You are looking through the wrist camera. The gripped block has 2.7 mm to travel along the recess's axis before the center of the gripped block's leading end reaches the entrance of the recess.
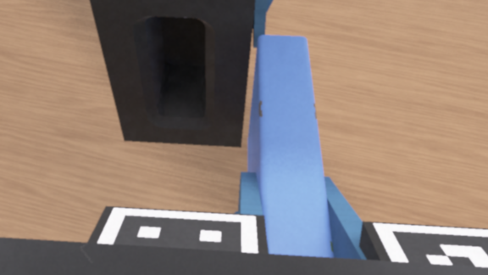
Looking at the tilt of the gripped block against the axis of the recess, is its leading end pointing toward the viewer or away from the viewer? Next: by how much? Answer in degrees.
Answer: away, 8.2°
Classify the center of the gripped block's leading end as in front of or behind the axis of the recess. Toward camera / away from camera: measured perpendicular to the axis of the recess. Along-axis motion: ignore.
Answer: in front
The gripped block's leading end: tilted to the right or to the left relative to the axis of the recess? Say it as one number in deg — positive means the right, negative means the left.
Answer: -0.6
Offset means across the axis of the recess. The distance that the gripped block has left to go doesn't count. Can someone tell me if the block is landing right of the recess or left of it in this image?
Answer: It's landing right of it.
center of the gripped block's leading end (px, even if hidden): (274, 92)
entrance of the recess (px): (177, 80)
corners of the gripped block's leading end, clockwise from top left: (261, 35), (303, 37), (285, 139), (250, 138)
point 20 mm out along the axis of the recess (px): (166, 164)
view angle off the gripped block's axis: 44.3°
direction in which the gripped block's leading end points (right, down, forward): [0.05, -0.72, 0.69]
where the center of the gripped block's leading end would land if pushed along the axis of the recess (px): (274, 82)
